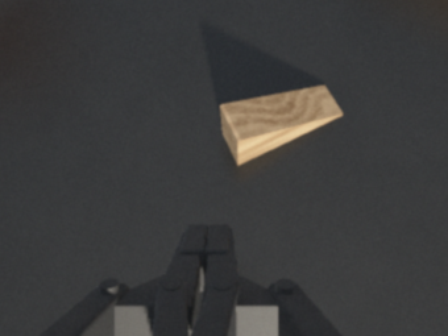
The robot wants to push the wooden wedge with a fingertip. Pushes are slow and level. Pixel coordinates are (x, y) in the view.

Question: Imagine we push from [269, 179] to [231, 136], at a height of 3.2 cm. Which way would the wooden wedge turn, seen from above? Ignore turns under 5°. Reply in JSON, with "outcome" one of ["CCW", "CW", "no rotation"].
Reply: {"outcome": "CW"}
